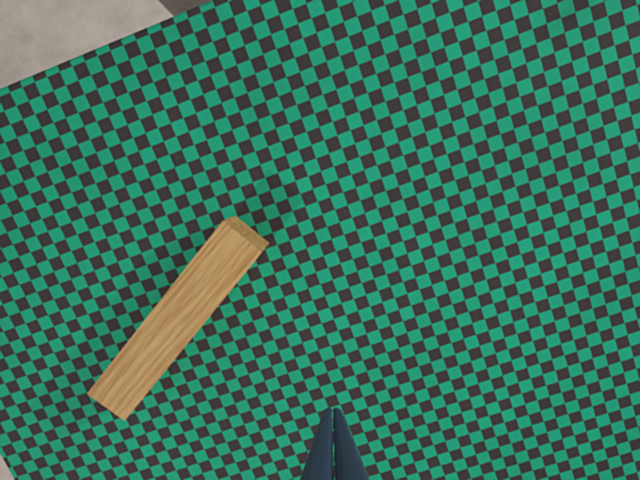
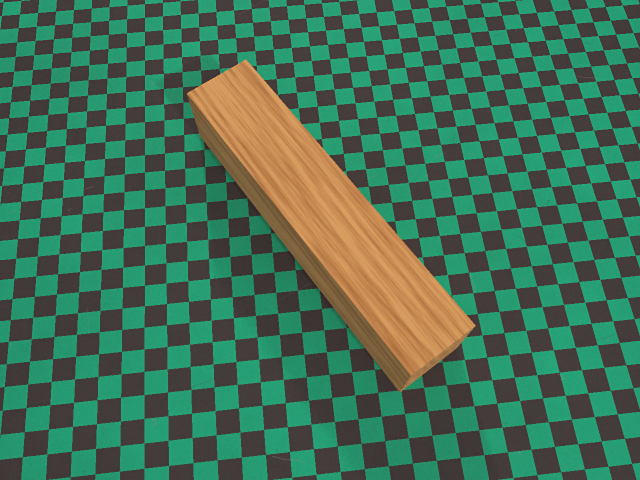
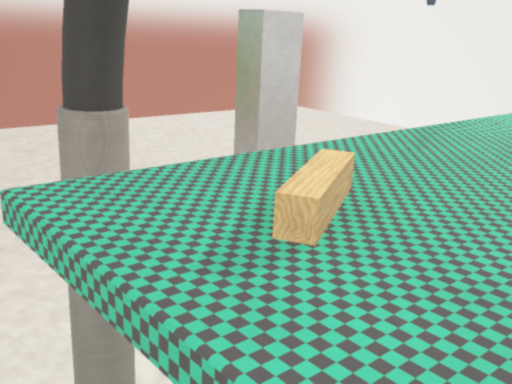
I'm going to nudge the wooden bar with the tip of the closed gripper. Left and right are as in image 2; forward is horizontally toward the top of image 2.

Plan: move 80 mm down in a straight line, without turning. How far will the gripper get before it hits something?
All the way
